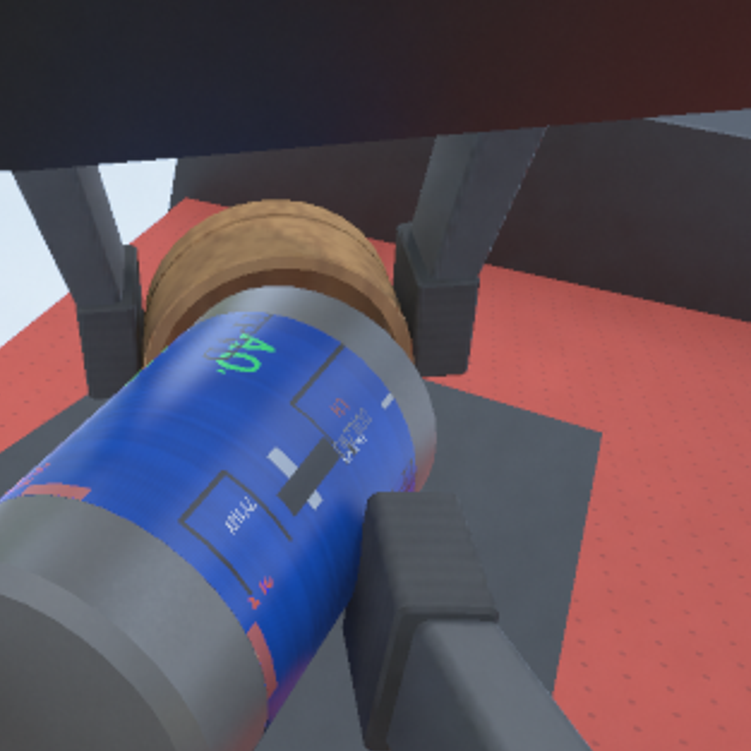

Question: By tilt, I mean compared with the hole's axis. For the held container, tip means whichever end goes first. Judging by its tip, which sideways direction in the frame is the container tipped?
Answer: Right
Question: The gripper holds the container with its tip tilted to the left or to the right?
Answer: The tip is tilted to the right.
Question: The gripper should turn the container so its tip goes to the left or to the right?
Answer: So the tip goes to the left.
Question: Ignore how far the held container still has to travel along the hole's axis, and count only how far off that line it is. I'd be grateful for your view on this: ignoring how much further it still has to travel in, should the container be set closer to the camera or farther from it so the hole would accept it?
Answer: farther
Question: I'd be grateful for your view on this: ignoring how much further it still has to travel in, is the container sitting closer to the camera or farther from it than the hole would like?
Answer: closer
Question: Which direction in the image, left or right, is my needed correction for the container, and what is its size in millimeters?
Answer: Left, 3.6 mm
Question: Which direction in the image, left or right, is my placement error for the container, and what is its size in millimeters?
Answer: Right, 3.6 mm
